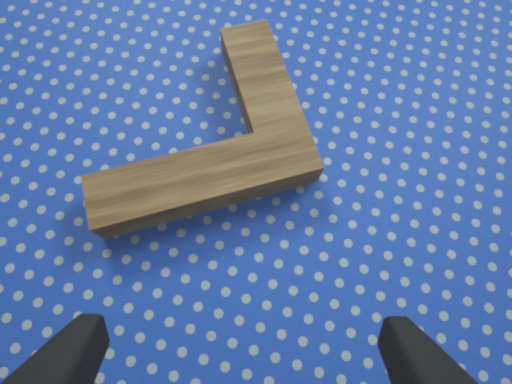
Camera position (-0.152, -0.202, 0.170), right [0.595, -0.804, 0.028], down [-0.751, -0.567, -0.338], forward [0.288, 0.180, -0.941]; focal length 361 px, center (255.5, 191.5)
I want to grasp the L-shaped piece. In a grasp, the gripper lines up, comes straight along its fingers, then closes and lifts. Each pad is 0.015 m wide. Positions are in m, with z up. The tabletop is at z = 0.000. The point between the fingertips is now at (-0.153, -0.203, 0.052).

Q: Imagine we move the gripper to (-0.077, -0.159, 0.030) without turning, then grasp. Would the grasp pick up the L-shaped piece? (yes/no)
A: no

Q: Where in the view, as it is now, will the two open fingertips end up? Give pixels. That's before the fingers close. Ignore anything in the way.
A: (176, 117) and (363, 121)

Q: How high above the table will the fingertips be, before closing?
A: 0.030 m

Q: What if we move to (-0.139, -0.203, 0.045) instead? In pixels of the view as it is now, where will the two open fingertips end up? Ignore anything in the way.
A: (145, 290) and (394, 292)

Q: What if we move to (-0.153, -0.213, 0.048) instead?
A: (133, 348) and (403, 349)
